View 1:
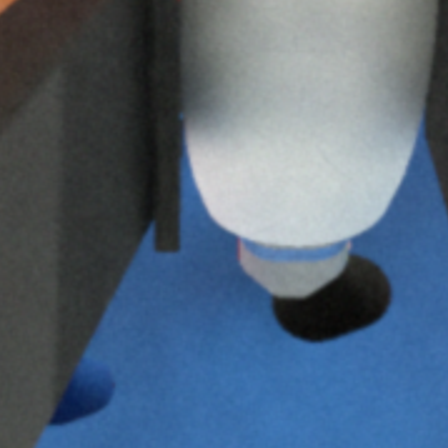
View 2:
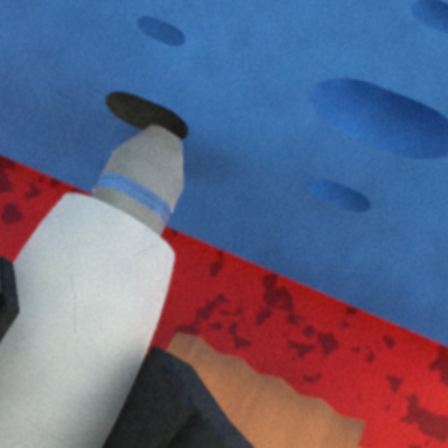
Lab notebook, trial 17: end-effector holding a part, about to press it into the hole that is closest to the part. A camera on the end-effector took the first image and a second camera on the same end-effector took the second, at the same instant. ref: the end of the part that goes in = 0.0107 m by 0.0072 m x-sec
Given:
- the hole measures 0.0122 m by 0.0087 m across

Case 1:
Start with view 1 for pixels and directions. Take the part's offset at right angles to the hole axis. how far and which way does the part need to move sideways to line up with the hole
4.1 mm right
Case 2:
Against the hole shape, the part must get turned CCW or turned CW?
CCW
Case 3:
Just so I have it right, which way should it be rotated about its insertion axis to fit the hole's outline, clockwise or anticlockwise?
Anticlockwise
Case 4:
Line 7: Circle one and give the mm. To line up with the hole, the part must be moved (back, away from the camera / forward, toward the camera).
Forward, toward the camera, 1.4 mm
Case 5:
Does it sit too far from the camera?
Yes.
